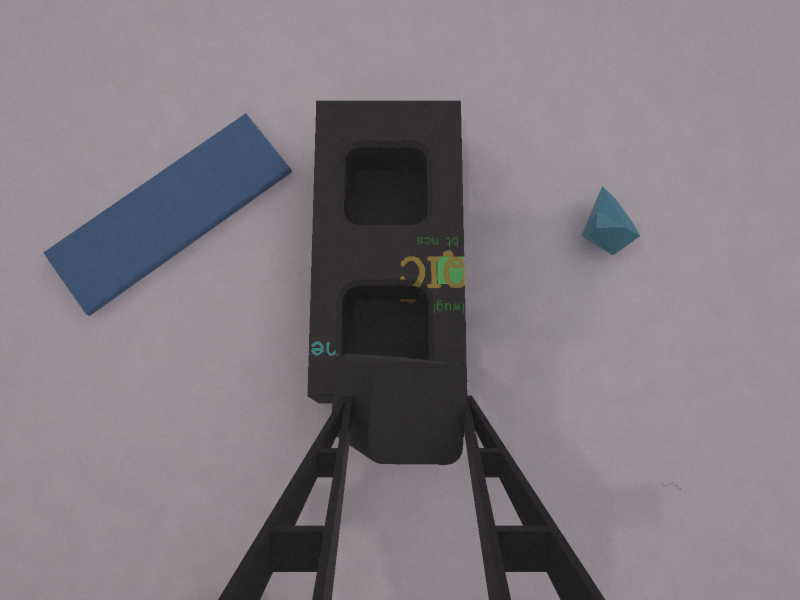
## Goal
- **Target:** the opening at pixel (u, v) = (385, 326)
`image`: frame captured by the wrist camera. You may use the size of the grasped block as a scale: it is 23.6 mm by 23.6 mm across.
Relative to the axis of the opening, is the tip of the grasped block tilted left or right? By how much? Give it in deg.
18.5° left
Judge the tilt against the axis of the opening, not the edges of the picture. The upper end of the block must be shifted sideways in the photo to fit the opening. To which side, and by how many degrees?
Left, 18.5°
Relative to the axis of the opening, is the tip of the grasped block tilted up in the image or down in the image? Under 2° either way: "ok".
Up
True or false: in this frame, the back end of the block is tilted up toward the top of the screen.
False
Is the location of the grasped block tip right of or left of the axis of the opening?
Left
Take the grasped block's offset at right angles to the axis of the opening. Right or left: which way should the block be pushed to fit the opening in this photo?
It should be pushed to the right.
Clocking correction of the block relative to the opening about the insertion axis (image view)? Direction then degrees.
CCW 2.5 deg
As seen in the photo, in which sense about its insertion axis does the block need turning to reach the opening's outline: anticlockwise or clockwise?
anticlockwise
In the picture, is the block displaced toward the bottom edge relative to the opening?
Yes
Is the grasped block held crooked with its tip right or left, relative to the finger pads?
Left
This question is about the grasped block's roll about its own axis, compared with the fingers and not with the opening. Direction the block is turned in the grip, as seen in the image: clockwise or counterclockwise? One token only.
clockwise
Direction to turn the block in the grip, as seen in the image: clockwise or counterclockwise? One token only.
counterclockwise
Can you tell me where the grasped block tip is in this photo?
(373, 397)
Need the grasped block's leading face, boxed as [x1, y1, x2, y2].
[329, 352, 415, 440]
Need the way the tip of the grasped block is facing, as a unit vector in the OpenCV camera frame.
[-0.32, 0.04, 0.95]
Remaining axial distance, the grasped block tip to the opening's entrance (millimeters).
Can't tell exactly when looking along the axis: roughly 0 to 19 mm. A side view would help.
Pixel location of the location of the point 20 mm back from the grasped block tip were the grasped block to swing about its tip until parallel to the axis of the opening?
(370, 390)
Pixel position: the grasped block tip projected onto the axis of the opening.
(384, 323)
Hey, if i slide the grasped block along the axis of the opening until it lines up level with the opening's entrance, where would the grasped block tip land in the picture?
(374, 398)
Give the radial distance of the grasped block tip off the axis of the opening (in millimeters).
21.5
